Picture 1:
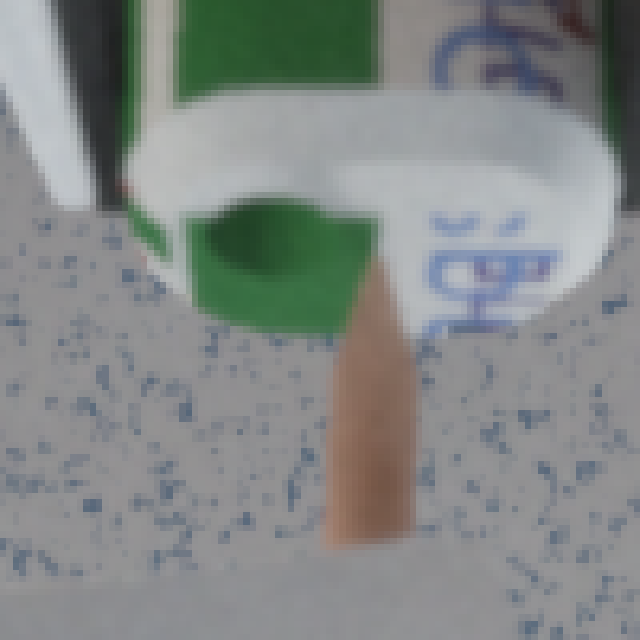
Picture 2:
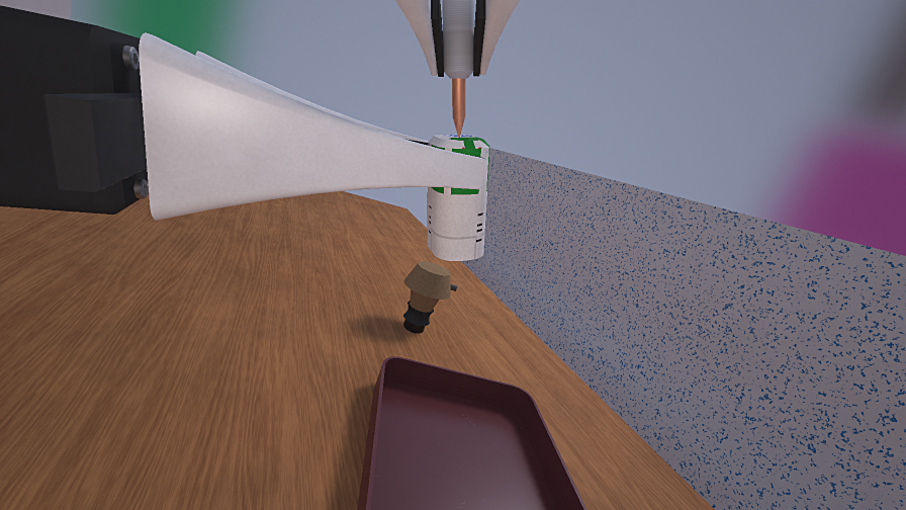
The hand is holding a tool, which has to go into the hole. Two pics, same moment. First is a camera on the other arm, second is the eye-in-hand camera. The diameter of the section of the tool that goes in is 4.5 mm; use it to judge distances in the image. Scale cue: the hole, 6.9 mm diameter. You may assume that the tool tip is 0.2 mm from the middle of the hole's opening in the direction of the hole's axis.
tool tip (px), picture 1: [379, 261]
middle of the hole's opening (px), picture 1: [273, 237]
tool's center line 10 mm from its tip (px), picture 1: [372, 439]
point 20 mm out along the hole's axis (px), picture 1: [270, 614]
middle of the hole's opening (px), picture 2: [459, 139]
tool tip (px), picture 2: [459, 136]
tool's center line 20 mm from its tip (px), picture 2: [458, 73]
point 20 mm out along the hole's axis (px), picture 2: [461, 73]
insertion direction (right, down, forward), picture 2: [-0.03, 0.93, 0.37]
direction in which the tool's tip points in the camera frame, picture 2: [0.01, 0.91, 0.42]
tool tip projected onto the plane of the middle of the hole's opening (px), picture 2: [459, 137]
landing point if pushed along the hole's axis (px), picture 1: [379, 258]

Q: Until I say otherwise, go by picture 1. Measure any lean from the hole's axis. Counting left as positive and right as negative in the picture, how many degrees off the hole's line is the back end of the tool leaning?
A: 2°

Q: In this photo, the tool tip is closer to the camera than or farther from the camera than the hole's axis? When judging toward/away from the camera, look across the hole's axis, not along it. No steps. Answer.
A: farther

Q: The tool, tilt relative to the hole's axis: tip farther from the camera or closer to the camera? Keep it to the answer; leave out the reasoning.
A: farther

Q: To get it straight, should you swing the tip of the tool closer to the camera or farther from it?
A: closer

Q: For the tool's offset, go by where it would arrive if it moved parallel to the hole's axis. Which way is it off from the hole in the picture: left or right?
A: Right

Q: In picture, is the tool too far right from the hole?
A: Yes

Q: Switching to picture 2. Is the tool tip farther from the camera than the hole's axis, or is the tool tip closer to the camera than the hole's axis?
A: farther

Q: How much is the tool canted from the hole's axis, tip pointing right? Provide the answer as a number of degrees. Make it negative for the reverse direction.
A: +2

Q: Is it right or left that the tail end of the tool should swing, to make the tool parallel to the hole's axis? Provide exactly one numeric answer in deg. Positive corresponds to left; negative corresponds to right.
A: -2
